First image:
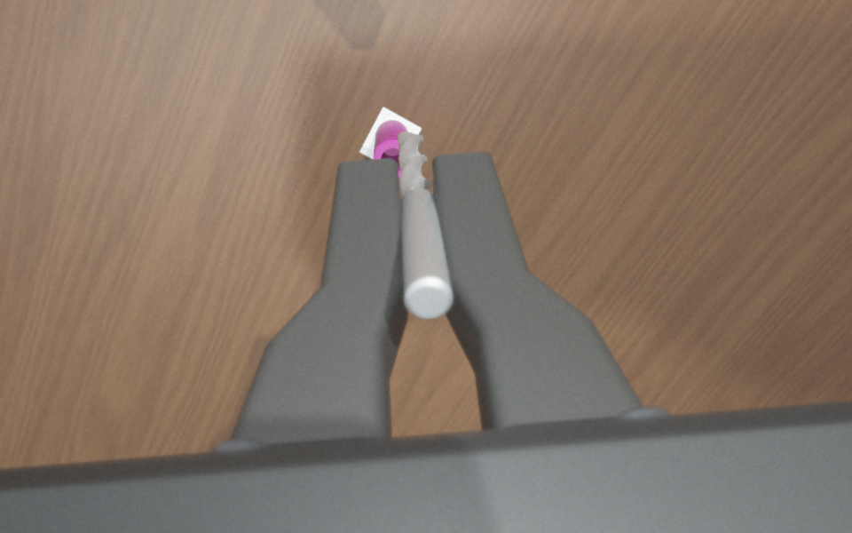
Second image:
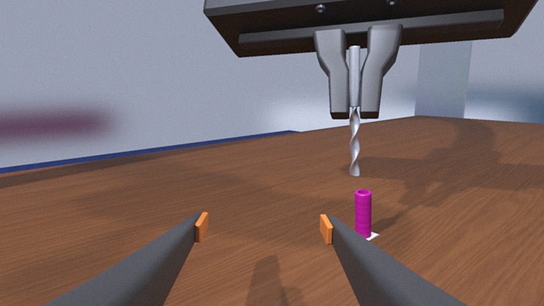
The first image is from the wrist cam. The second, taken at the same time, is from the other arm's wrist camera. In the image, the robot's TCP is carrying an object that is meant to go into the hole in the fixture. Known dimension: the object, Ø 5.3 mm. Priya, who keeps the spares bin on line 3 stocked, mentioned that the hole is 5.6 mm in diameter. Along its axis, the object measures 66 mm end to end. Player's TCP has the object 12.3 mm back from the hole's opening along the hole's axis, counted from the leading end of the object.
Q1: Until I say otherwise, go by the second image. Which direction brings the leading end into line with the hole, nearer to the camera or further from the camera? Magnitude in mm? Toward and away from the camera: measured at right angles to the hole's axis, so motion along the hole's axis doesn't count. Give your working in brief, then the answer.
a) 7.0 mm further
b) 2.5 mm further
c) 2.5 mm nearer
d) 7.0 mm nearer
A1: The second image: leading end at [354, 175], hole at [363, 191]
The first image: leading end at [410, 138], hole at [392, 160]
Let g be the gap along the axis, d the offset away from the second image's camera, and s the offset to the right in the second image
s ≈ -4.5 mm
In the second image it looks 8.7 mm out along the axis: 0.93 g + 0.38 d = 8.7
In the first image it looks -4.4 mm out along the axis: 0.23 g + 0.97 d + 0.1 s = -4.4
Solving: g = 12.2 mm, d = -7.0 mm
Answer: a
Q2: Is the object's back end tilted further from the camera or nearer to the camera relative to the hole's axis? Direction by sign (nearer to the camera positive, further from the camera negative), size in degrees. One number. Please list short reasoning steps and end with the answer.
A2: If it were straight, the object would be seen about 70° from end-on
It's seen about 75° from end-on
Its back end leans 75 - 70 = 5° further from the camera, so its leading end points nearer to the camera
Answer: -5
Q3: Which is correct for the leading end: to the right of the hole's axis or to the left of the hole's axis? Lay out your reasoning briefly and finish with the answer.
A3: Leading end at [354, 175], hole at [363, 191]
Gap along the axis ≈ 12.3 mm
Pushed straight in, it lands at [354, 196]
Its miss has a component of 8.5 px to the left
Scale that way ≈ 1.88 px/mm
Offset = 8.5 / 1.88 = 4.5 mm
Answer: left
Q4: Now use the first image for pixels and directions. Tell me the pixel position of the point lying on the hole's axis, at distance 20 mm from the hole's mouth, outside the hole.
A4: [393, 184]
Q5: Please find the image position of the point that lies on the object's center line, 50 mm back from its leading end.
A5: [422, 241]
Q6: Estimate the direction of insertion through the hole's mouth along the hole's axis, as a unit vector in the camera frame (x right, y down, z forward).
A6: [-0.06, -0.39, 0.92]
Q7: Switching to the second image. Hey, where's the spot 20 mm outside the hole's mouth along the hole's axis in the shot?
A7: [362, 157]
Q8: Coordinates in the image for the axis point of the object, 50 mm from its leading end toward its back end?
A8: [354, 78]
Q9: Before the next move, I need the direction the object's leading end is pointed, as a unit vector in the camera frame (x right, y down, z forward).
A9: [0.05, 0.98, 0.20]
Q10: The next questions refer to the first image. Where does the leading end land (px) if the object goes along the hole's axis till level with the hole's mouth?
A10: [408, 126]
